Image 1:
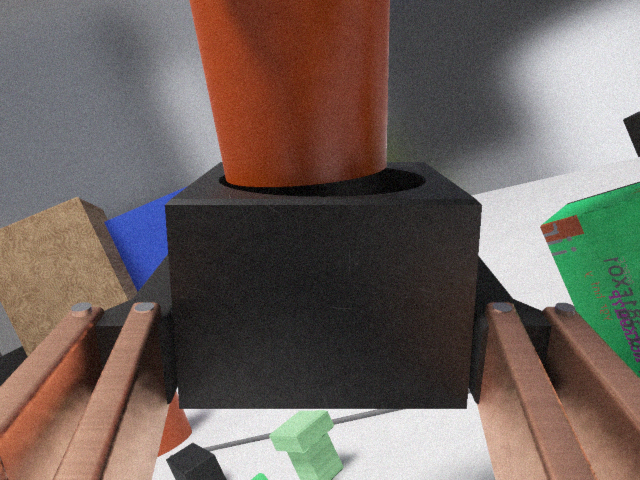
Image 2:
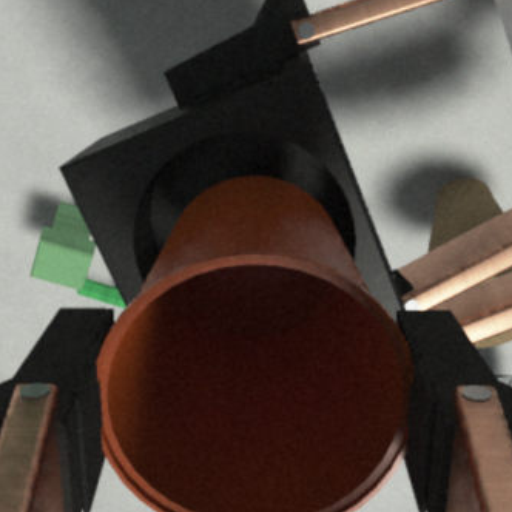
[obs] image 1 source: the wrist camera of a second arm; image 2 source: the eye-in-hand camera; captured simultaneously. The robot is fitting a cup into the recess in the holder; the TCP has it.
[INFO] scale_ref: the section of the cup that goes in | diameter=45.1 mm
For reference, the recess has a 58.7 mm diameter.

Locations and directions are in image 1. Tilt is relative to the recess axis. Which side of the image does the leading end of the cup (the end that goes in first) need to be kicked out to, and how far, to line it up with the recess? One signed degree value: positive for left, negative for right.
5°
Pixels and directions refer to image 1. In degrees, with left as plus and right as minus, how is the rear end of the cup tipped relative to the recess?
+5°
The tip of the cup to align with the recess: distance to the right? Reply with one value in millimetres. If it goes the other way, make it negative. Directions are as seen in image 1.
4.6
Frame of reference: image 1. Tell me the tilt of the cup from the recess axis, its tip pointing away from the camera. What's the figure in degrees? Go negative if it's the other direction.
1
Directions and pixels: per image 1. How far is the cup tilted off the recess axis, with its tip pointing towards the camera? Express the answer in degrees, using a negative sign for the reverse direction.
-1
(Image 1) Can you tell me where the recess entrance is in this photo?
(322, 177)
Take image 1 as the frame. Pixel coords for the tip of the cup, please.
(306, 171)
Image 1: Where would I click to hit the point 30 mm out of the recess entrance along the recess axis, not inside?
(322, 68)
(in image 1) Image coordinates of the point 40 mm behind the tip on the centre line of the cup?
(292, 20)
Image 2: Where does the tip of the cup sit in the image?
(254, 260)
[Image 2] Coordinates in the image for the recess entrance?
(244, 243)
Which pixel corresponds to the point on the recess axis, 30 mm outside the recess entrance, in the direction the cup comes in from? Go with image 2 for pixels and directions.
(237, 277)
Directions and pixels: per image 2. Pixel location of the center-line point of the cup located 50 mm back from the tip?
(255, 342)
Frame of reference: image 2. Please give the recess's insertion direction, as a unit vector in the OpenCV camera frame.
[0.04, -0.31, 0.95]
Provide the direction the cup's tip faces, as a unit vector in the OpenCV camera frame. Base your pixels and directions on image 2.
[0.00, -0.38, 0.92]
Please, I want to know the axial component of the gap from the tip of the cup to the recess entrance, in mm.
2.0 mm
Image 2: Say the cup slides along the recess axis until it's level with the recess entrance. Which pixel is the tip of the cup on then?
(255, 257)
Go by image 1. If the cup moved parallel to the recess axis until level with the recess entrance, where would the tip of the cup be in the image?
(306, 178)
